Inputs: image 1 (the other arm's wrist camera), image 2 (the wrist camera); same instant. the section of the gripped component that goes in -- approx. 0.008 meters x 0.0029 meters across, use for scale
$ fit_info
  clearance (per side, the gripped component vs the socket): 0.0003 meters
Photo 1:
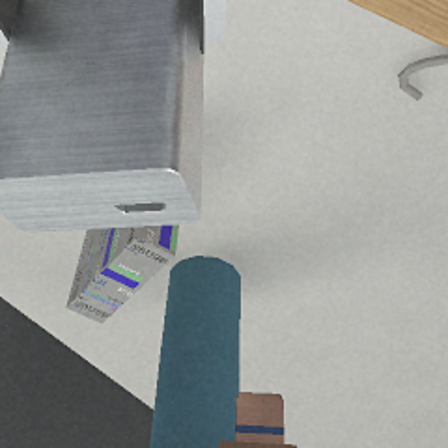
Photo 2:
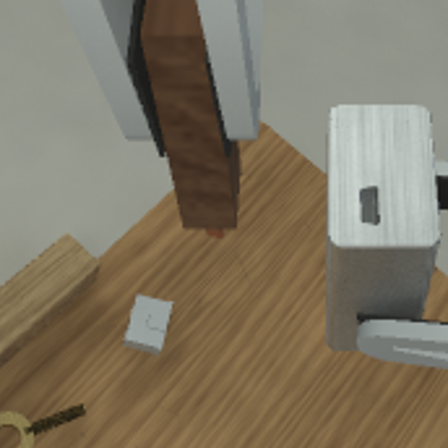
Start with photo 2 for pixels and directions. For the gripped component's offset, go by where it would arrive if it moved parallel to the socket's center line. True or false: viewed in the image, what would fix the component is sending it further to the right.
True
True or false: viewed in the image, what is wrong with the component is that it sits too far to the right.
False
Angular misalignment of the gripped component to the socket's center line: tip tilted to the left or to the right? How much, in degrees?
0°
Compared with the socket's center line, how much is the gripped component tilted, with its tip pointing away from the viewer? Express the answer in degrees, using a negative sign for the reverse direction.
-3
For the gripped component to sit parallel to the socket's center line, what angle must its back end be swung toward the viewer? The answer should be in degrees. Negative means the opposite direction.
3
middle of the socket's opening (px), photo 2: (369, 205)
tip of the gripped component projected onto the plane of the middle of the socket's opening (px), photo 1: (256, 257)
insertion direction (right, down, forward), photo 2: [-0.03, 0.61, 0.79]
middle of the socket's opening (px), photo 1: (141, 208)
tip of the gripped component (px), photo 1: (260, 394)
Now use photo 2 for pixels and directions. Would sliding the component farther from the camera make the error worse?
No
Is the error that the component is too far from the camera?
No
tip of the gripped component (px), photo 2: (217, 220)
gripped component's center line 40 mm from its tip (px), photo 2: (190, 60)
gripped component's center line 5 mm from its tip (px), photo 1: (260, 428)
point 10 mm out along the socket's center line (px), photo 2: (372, 178)
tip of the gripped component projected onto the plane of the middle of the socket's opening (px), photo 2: (227, 280)
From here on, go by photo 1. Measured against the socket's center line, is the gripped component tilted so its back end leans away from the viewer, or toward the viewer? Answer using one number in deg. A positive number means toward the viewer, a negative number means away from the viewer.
-1
